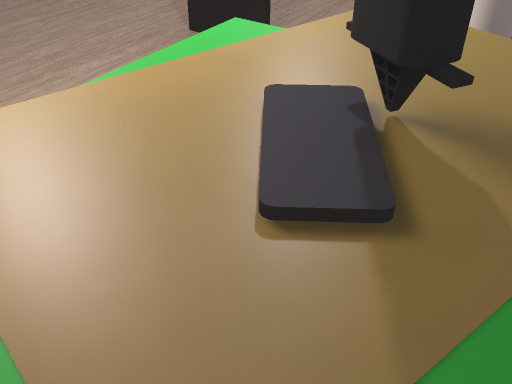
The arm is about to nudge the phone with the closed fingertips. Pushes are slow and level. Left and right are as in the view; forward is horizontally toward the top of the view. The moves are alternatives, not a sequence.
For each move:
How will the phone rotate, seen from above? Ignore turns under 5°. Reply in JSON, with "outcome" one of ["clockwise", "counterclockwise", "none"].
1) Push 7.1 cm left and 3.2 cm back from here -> {"outcome": "counterclockwise"}
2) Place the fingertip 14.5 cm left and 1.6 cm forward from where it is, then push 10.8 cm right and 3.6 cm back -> {"outcome": "clockwise"}
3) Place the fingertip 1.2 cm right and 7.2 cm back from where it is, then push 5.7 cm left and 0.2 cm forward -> {"outcome": "clockwise"}
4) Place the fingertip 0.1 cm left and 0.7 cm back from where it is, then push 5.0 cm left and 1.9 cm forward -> {"outcome": "counterclockwise"}
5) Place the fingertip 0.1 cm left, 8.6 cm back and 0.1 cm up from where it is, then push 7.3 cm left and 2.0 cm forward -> {"outcome": "clockwise"}
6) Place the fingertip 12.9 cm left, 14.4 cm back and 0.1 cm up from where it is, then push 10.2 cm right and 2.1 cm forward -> {"outcome": "counterclockwise"}
